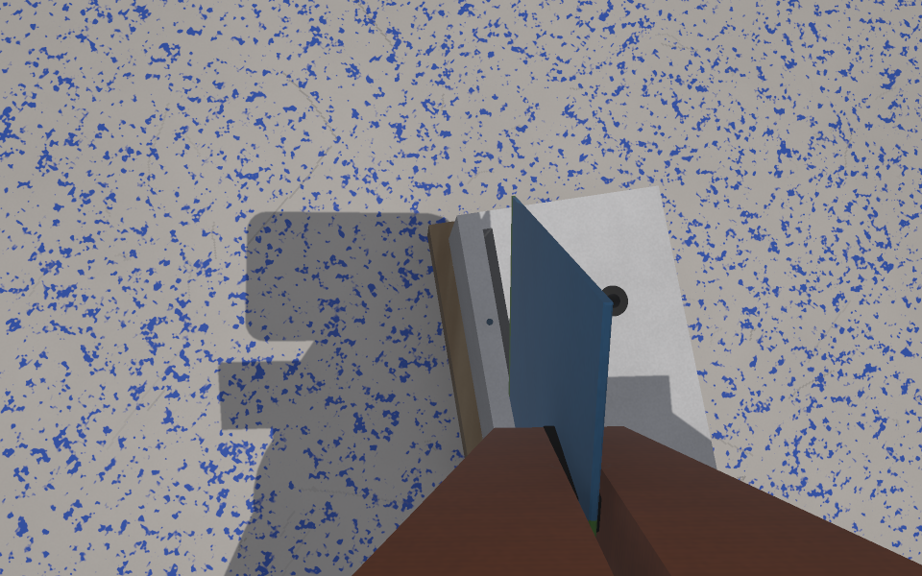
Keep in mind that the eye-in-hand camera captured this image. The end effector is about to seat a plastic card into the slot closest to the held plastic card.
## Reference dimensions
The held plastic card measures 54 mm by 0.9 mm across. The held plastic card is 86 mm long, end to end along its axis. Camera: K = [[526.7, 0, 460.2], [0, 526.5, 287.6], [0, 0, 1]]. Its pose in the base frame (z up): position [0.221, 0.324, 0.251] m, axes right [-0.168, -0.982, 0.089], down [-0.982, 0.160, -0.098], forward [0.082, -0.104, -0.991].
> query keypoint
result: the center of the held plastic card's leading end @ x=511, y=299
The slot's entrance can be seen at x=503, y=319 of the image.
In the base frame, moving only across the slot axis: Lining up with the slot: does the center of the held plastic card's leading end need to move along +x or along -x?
-x

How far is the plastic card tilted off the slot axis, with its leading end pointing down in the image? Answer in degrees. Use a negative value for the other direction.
-22

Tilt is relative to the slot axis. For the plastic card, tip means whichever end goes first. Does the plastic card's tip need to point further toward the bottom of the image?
Yes

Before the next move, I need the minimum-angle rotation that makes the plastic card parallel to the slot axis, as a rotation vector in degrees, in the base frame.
[8, 21, 0]

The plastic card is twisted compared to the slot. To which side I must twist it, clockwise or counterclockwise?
Counterclockwise

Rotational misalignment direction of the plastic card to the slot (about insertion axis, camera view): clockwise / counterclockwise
clockwise

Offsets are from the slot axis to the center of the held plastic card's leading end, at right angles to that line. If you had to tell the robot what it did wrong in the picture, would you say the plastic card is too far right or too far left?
I'd say it's too far left.

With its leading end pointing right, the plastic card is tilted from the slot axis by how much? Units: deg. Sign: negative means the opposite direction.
5

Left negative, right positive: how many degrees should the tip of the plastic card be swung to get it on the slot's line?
-5°

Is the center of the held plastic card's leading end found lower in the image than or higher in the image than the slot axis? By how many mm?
Higher, 4.3 mm

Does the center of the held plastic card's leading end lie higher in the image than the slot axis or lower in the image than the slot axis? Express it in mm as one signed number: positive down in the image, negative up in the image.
-4.3

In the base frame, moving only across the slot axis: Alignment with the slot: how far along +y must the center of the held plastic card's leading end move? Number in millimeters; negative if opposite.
-0.7

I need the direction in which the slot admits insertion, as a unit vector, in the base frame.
[0.00, 0.00, -1.00]

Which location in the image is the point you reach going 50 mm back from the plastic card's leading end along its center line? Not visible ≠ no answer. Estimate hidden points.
x=540, y=388

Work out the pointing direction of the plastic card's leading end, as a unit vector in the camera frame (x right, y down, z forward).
[0.00, -0.28, 0.96]

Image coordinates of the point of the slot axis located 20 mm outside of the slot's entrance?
x=516, y=316

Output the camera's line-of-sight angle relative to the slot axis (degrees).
10 deg

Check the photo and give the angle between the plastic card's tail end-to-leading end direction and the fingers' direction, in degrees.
0 deg

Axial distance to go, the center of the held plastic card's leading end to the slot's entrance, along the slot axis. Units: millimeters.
Hard to tell when looking along the axis: probably 12 to 29 mm. A look from the side would help.

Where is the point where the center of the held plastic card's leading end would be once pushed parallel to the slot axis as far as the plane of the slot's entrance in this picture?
x=498, y=305

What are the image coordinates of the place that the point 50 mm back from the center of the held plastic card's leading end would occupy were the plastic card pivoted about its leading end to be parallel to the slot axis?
x=567, y=277

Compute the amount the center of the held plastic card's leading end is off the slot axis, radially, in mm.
4.5 mm
